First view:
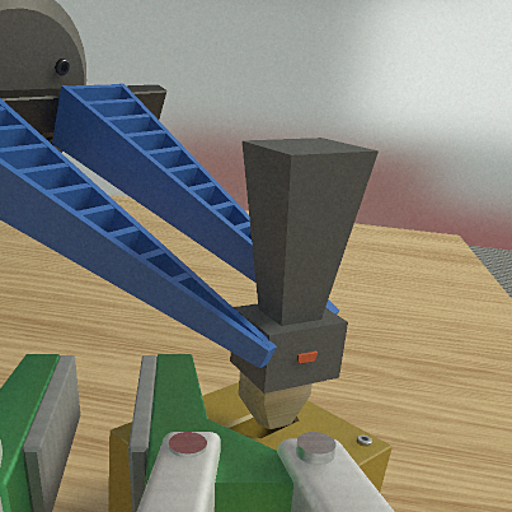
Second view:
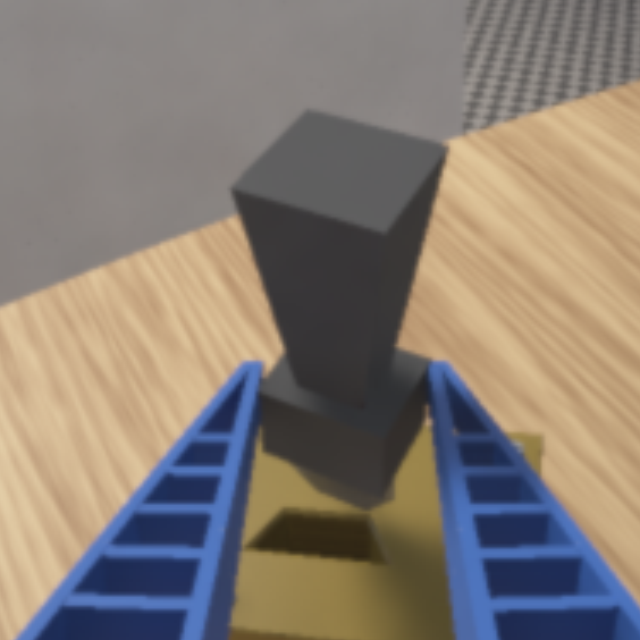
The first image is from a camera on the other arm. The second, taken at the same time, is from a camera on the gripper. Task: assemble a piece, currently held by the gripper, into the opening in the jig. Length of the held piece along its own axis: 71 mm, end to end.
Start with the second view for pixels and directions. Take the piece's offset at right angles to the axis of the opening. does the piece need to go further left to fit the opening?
yes
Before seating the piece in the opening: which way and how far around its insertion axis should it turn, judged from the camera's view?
counterclockwise 17°
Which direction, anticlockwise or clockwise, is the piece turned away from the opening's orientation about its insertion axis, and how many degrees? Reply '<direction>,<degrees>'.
clockwise,17
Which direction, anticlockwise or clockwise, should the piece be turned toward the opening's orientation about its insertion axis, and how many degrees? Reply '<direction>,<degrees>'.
anticlockwise,17
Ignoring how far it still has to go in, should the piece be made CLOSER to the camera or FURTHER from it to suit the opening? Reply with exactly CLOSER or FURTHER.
CLOSER
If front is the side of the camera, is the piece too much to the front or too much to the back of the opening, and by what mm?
Too much to the back, 5 mm.
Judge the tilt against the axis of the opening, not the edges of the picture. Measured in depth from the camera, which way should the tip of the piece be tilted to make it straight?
Toward the camera
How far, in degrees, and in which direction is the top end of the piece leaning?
2° to the right
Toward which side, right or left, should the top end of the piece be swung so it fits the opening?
left
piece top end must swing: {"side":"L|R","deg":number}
{"side":"L","deg":2}
